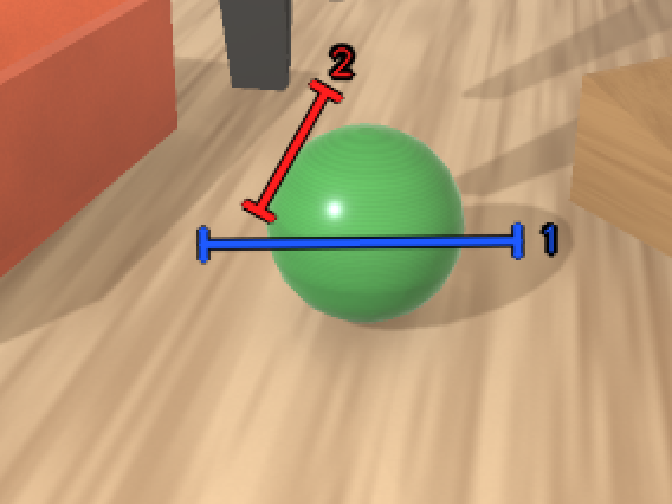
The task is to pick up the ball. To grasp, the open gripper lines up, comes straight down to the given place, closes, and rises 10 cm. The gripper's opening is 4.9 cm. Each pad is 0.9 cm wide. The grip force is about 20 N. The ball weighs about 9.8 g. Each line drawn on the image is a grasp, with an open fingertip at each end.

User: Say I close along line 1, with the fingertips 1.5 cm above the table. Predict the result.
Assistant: It's held firmly, and lifts cleanly.
